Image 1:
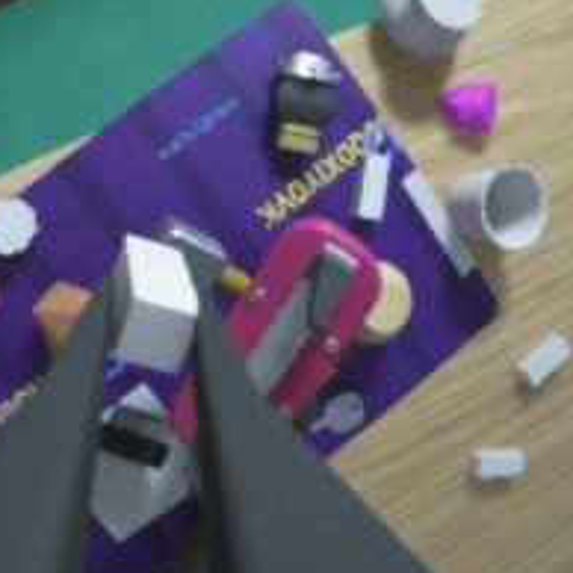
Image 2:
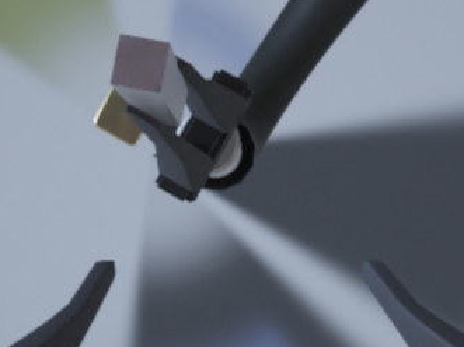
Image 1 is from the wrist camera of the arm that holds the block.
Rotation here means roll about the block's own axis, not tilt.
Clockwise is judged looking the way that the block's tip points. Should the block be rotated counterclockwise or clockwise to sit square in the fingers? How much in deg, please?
19 deg counterclockwise

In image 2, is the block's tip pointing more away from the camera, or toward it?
toward

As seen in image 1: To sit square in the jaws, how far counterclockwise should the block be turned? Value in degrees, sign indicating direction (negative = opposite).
19

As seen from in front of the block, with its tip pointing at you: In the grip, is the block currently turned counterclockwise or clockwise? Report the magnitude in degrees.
19 deg counterclockwise
